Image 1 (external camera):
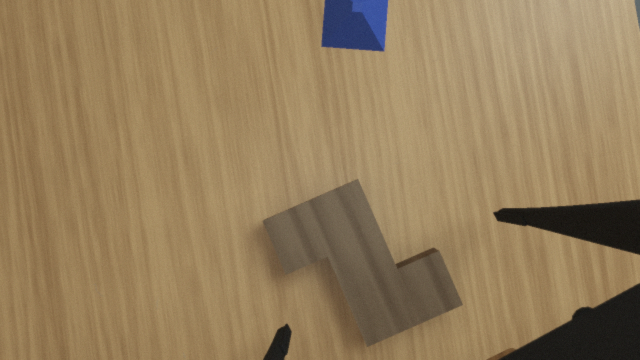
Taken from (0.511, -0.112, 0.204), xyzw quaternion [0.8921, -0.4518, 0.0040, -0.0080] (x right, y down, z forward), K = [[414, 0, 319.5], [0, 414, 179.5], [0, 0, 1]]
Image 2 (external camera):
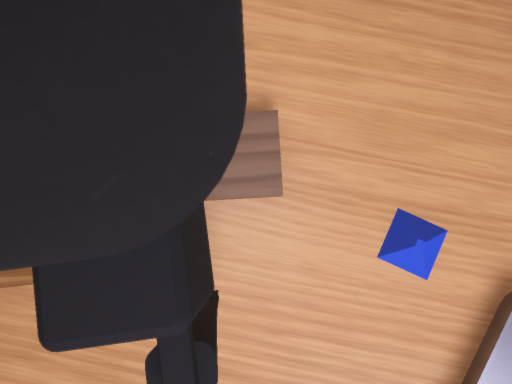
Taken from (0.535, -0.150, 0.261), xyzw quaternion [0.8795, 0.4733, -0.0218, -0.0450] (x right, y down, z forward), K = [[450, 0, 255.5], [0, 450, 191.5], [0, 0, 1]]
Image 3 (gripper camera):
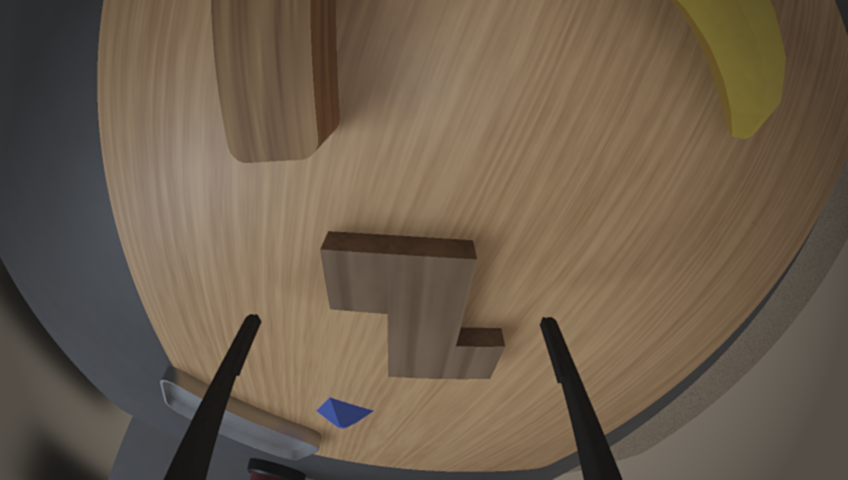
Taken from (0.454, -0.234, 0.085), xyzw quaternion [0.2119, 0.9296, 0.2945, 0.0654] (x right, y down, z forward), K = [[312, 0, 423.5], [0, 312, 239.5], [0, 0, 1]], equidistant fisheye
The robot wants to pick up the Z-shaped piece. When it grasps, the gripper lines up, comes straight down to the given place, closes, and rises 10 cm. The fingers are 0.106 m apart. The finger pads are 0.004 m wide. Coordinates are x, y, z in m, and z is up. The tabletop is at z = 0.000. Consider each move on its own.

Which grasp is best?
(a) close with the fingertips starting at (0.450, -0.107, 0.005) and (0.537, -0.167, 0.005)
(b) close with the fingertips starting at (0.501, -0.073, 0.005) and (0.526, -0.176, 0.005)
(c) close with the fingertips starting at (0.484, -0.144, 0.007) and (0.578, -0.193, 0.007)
(a)

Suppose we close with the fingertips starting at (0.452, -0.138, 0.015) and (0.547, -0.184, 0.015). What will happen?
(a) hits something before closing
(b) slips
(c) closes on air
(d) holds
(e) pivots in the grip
c

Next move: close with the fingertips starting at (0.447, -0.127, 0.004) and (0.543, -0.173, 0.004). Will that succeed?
Yes.

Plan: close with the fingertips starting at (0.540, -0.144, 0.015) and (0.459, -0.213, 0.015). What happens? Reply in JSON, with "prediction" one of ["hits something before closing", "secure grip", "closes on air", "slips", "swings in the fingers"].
{"prediction": "closes on air"}

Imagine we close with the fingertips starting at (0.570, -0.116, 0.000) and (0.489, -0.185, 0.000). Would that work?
No.

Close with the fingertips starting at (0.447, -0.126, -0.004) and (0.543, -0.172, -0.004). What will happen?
A finger hits the table on the way in.
